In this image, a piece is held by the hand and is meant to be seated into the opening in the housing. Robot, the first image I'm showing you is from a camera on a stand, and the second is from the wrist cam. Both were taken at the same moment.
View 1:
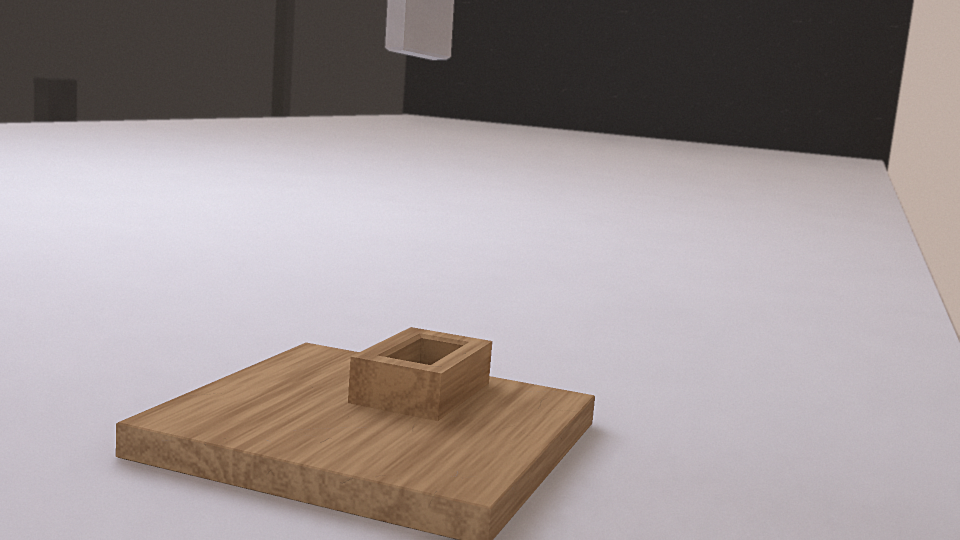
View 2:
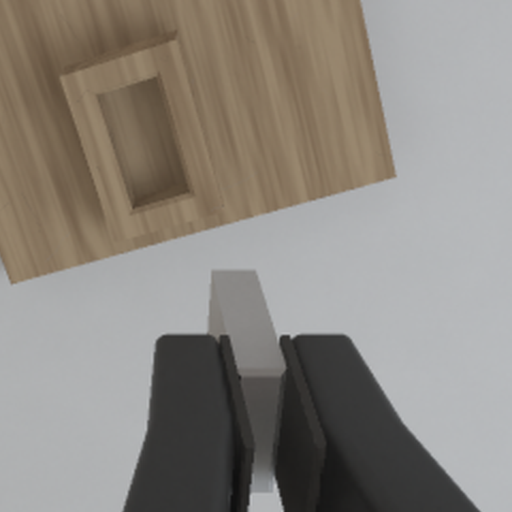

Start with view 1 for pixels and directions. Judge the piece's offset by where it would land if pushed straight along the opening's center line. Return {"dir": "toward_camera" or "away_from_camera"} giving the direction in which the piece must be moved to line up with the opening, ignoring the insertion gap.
{"dir": "toward_camera"}

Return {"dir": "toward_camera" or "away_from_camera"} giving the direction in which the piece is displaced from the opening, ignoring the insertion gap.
{"dir": "away_from_camera"}

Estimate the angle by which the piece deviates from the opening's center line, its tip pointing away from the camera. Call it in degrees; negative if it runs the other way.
-6

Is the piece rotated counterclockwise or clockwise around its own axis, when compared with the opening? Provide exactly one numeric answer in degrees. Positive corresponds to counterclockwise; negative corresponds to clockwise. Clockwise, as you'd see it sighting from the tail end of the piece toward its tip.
-18
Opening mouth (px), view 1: (424, 348)
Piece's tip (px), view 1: (418, 55)
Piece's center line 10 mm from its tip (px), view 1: (420, 17)
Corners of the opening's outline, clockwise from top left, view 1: (382, 355), (421, 334), (464, 342), (428, 363)
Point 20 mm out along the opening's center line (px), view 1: (430, 275)
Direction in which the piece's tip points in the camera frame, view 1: [-0.06, 1.00, 0.08]
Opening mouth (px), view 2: (143, 145)
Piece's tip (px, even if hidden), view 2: (228, 325)
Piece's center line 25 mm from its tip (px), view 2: (250, 415)
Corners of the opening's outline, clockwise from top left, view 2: (96, 96), (156, 77), (189, 193), (132, 210)
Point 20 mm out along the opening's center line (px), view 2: (140, 172)
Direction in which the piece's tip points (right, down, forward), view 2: [0.00, -0.52, 0.85]
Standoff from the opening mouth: 77.3 mm
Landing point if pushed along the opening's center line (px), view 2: (215, 179)
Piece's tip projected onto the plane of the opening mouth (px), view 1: (399, 332)
